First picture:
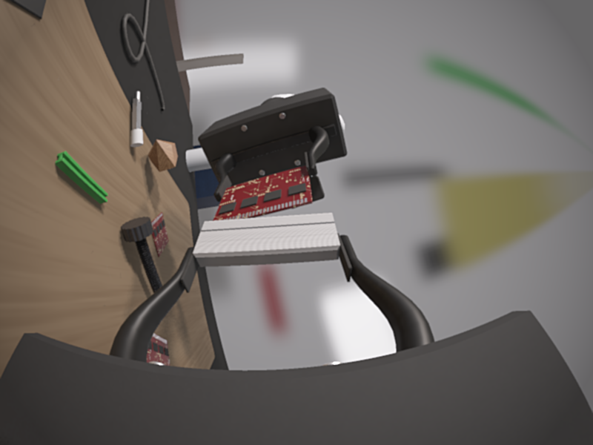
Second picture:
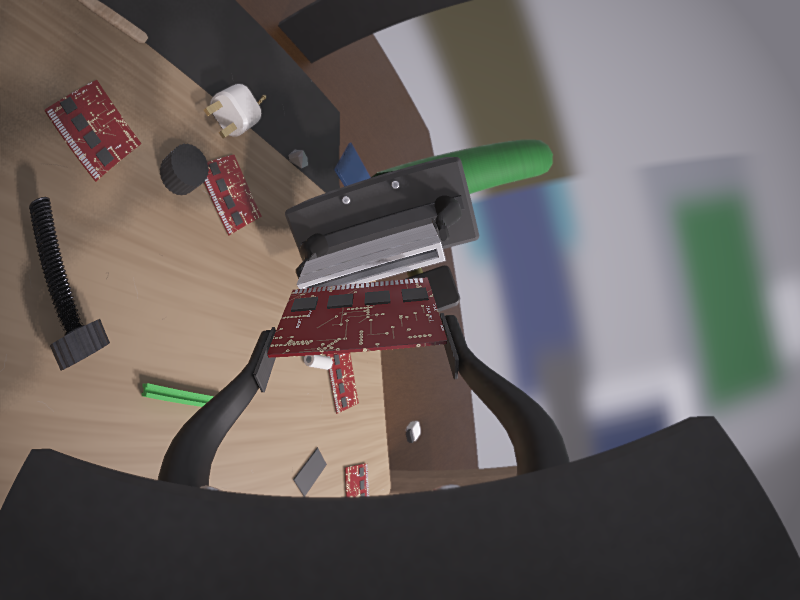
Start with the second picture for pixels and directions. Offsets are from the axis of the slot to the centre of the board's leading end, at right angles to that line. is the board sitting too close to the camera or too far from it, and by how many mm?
too far from the camera, 3.8 mm
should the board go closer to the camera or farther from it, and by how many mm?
closer to the camera, 3.8 mm
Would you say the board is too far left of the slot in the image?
Yes
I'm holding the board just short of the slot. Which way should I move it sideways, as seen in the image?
Right.
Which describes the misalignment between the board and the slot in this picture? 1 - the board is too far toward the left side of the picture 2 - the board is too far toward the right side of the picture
1
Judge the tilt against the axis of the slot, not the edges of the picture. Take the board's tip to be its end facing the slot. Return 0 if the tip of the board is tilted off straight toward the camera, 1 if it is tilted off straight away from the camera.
1
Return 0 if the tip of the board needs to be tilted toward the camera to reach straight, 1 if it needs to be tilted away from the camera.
0
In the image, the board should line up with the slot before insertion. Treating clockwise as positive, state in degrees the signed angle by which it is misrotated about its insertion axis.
+13°
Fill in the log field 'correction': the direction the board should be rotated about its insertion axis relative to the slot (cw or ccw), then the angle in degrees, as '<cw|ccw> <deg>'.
ccw 13
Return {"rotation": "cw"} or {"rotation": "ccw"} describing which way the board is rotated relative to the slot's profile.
{"rotation": "cw"}
